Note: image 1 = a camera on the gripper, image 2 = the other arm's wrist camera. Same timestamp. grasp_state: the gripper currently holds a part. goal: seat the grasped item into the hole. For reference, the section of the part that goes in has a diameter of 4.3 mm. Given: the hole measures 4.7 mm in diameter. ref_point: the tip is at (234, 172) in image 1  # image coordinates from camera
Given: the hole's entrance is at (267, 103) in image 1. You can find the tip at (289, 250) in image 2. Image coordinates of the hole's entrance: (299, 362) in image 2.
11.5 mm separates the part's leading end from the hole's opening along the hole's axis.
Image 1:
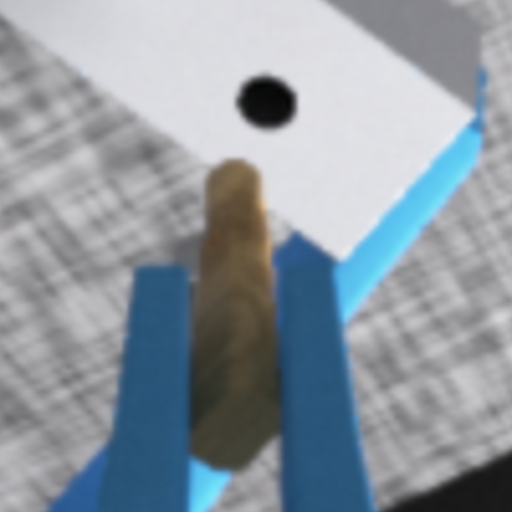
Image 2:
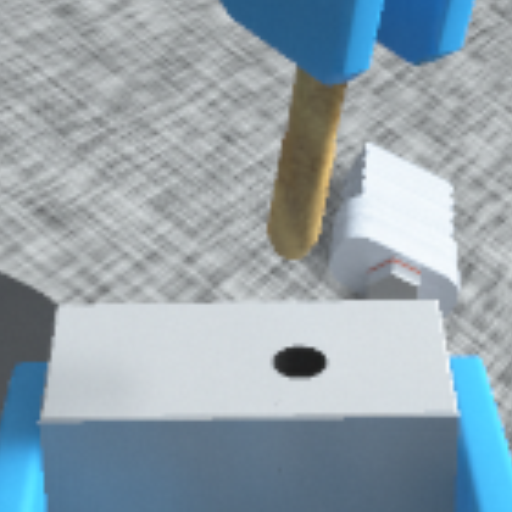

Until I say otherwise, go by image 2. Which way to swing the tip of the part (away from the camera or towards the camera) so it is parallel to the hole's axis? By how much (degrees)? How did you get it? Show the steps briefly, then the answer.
If it were straight, the part would be seen about 58° from end-on
It's seen about 58° from end-on
Its back end leans 58 - 58 = 0°
So: 0°

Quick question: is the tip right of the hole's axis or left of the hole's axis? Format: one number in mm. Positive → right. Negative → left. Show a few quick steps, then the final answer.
Tip at (289, 250), hole at (299, 362)
Gap along the axis ≈ 11.5 mm
Pushed straight in, it lands at (289, 366)
Its miss has a component of 10.1 px left
Scale that way ≈ 11.86 px/mm
Offset = 10.1 / 11.86 = 0.9 mm
So: -0.9

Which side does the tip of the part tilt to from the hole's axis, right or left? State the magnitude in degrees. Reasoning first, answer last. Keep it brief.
Tip at (289, 250)
10 mm back along its center line: (308, 144)
If it were straight, that would be at (288, 143)
The difference has a component of 19.9 px right
At about 12.69 px/mm, that's 19.9 / 12.69 = 1.6 mm
Its back end leans asin(1.6 / 10) = 9° that way, so its tip points left
So: 9° left
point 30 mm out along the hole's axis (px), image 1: (216, 306)
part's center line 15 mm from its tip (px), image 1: (235, 297)
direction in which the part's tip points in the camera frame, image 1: [0.01, -0.46, 0.89]
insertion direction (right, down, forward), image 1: [0.13, -0.36, 0.92]
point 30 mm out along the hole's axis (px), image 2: (299, 42)
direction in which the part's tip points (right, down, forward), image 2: [-0.14, 0.88, 0.45]
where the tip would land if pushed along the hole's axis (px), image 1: (253, 102)

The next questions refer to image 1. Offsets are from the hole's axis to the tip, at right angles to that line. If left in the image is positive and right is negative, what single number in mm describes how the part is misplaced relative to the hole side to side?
+1.0 mm

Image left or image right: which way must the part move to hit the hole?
Image right
